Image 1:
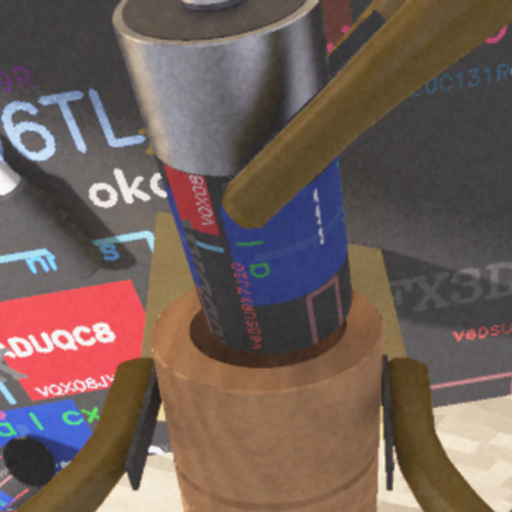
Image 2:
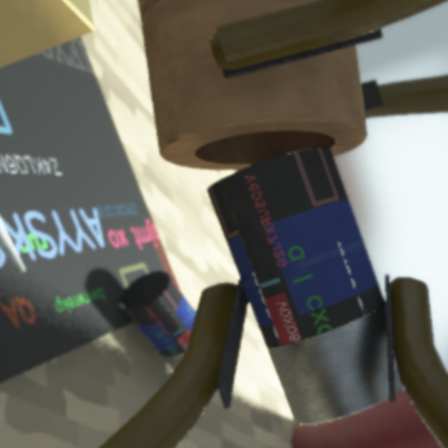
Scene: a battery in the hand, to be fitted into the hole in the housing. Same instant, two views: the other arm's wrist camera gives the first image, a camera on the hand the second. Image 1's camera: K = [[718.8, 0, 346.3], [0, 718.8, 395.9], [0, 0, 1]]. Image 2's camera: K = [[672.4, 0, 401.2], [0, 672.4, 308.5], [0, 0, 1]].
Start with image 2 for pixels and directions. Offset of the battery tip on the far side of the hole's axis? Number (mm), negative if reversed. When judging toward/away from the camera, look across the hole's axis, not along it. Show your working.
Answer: Image 2: tip at (269, 168), hole at (266, 149)
Image 1: tip at (278, 303), hole at (268, 323)
Let g be the gap along the axis, d the offset away from image 2's camera, and s the offset to the right in image 2
s ≈ 0.0 mm
In image 2 it looks 3.8 mm out along the axis: 0.98 g + 0.22 d = 3.8
In image 1 it looks 2.1 mm across the axis (right is positive): -0.96 d - 0.27 s = 2.1
Solving: g = 4.4 mm, d = -2.2 mm
Final answer: -2.2
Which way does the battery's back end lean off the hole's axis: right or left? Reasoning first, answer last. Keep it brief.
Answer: Tip at (269, 168)
50 mm back along its center line: (353, 399)
If it were straight, that would be at (302, 415)
The difference has a component of 54.0 px right
At about 4.91 px/mm, that's 54.0 / 4.91 = 11.0 mm
Its back end leans asin(11.0 / 50) = 13° that way, so its tip points left
Final answer: right
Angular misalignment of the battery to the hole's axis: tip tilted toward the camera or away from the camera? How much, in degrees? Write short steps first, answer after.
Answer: If it were straight, the battery would be seen about 79° from end-on
It's seen about 82° from end-on
Its back end leans 82 - 79 = 3° away from the camera, so its tip points toward the camera
Final answer: 3 deg toward
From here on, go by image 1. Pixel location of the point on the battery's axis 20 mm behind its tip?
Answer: (258, 205)
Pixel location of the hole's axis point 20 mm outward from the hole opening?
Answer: (260, 218)
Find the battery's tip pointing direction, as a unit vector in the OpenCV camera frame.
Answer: [0.08, 0.65, 0.75]
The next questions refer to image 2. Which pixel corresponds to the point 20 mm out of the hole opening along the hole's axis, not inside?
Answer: (279, 247)
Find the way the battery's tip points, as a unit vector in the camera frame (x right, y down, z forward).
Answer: [-0.33, -0.94, -0.12]
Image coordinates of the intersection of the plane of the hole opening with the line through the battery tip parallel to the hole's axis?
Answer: (266, 146)
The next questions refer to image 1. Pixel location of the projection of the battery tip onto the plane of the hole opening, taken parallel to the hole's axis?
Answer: (280, 324)
